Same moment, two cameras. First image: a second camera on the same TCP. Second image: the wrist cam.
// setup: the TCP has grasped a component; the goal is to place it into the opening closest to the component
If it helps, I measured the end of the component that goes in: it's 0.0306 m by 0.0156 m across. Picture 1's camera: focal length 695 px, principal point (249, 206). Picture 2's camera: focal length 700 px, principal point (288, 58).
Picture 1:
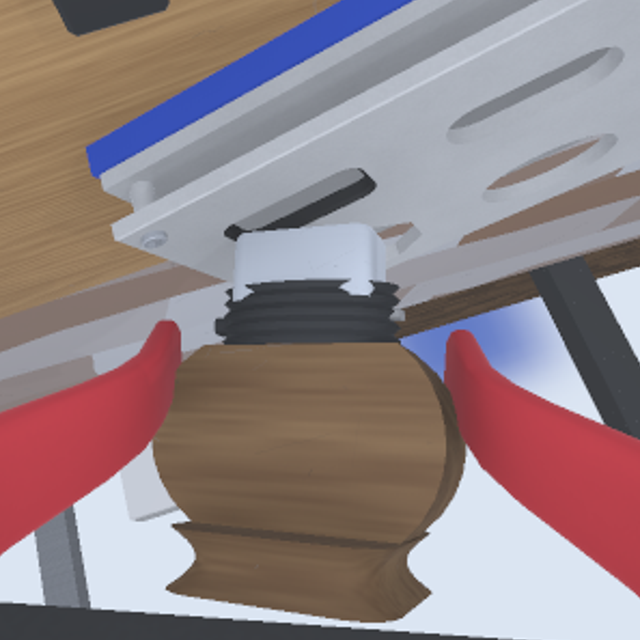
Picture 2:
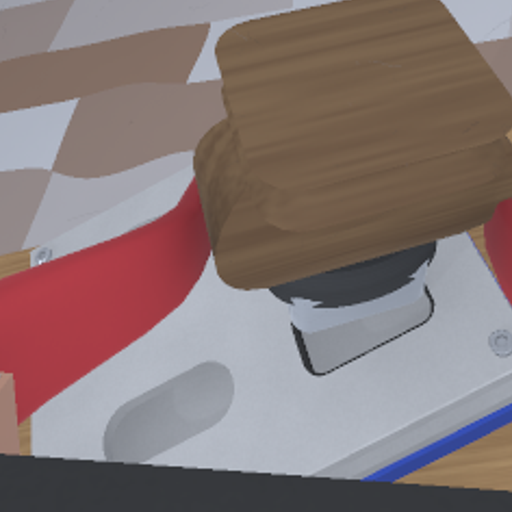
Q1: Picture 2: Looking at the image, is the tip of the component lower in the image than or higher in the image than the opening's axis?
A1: higher
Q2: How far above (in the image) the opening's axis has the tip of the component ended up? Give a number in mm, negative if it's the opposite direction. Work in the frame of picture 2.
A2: 3.8
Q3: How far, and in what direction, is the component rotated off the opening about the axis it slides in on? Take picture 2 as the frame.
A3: 2 degrees clockwise
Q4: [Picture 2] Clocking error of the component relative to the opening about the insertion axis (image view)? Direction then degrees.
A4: CW 2 deg
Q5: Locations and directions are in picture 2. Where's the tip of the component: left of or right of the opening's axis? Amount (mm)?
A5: left, 0.1 mm
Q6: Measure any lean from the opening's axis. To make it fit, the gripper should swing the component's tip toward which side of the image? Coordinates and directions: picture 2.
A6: Right
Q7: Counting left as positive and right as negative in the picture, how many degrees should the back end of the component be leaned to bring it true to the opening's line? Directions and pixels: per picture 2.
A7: 20°
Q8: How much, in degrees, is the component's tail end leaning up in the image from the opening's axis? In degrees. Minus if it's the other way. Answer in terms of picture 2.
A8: 3
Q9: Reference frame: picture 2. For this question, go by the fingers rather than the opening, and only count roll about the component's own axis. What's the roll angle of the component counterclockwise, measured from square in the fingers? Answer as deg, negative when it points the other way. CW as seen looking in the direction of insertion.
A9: 20
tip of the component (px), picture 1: (310, 238)
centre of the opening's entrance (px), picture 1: (300, 210)
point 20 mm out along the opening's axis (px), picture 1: (331, 295)
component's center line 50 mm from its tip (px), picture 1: (304, 486)
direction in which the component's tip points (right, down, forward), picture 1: [0.05, -0.94, 0.33]
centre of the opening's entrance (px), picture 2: (360, 313)
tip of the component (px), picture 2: (351, 288)
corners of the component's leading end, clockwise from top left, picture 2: (281, 277), (398, 244), (424, 299), (299, 336)
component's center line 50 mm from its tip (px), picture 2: (355, 145)
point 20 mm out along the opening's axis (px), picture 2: (330, 275)
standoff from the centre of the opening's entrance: 5.3 mm
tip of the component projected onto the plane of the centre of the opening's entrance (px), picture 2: (358, 297)
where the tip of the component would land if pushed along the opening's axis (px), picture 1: (302, 216)
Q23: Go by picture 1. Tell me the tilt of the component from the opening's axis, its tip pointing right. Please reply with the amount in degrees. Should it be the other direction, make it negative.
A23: 20
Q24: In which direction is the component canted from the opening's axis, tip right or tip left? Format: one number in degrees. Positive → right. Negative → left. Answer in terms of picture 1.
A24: 20
